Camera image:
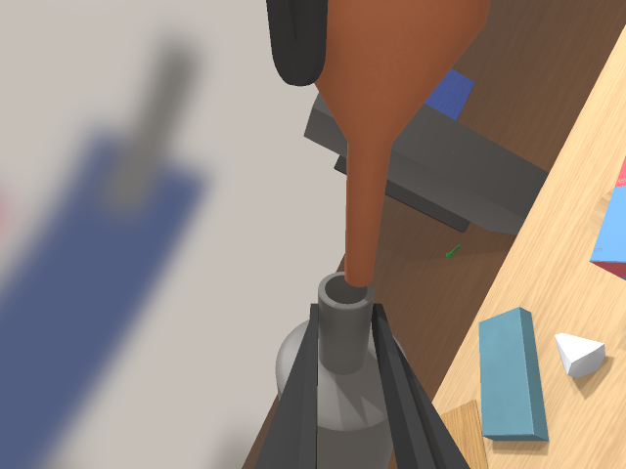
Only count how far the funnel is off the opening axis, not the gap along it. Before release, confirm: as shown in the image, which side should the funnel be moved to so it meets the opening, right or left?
Left
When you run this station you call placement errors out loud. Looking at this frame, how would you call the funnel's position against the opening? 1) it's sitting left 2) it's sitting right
2
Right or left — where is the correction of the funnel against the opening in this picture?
Left
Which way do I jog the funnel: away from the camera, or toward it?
toward
